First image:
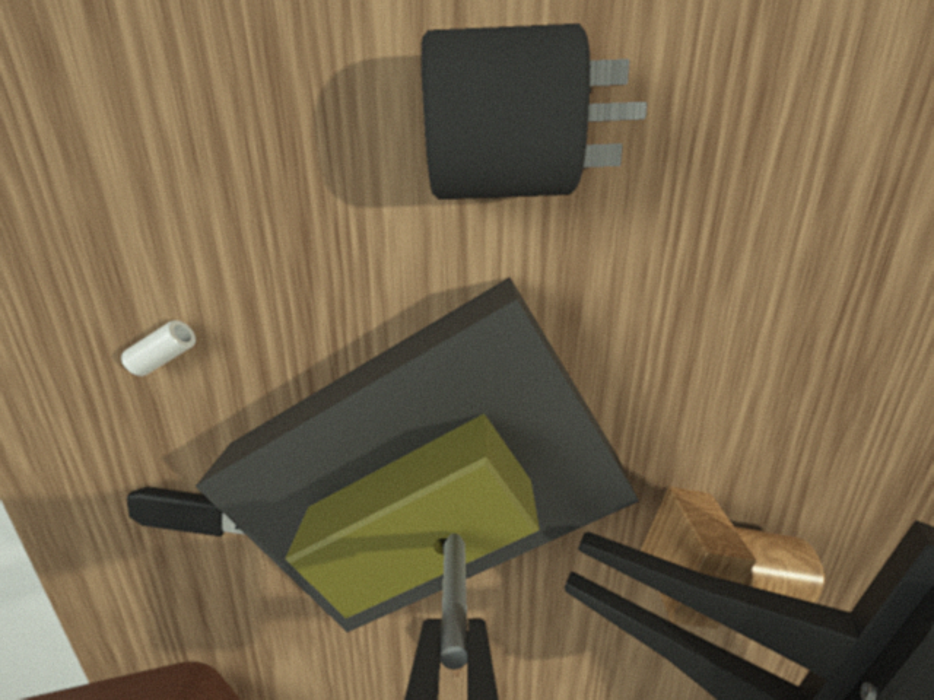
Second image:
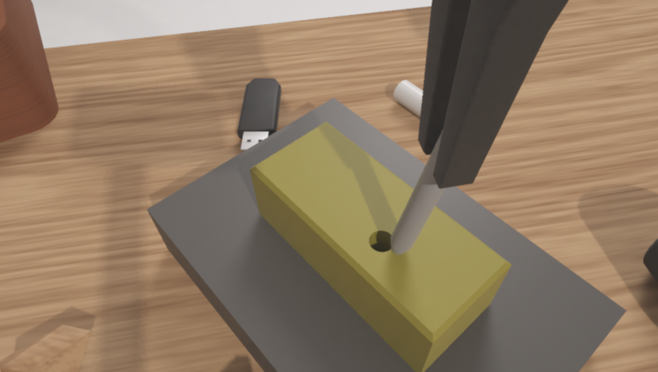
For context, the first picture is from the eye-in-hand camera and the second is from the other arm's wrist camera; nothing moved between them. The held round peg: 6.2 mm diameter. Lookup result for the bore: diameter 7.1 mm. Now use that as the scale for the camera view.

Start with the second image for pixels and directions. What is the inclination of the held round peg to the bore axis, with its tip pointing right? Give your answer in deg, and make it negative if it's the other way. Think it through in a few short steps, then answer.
Tip at [397, 248]
20 mm back along its center line: [420, 205]
If it were straight, that would be at [405, 204]
The difference has a component of 14.9 px right
At about 4.19 px/mm, that's 14.9 / 4.19 = 3.6 mm
Its back end leans asin(3.6 / 20) = 10° that way, so its tip points left
Final answer: -10
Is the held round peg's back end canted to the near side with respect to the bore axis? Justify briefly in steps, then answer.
Tip at [397, 248]
20 mm back along its center line: [420, 205]
If it were straight, that would be at [405, 204]
The difference has a component of 2.4 px to the far side
At about 3.27 px/mm, that's 2.4 / 3.27 = 0.7 mm
Its back end leans asin(0.7 / 20) = 2° that way, so its tip points to the near side
Final answer: No
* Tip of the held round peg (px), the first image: [454, 538]
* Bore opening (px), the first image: [444, 546]
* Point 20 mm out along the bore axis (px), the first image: [440, 601]
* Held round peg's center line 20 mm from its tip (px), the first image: [454, 583]
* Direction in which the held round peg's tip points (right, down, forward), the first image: [-0.02, -0.22, 0.97]
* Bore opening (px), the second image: [381, 241]
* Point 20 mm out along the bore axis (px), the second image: [386, 197]
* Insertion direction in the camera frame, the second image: [0.01, 0.63, 0.77]
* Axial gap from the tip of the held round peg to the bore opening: 0.5 mm
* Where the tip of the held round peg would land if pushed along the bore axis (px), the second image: [397, 249]
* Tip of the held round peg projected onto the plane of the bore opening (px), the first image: [454, 537]
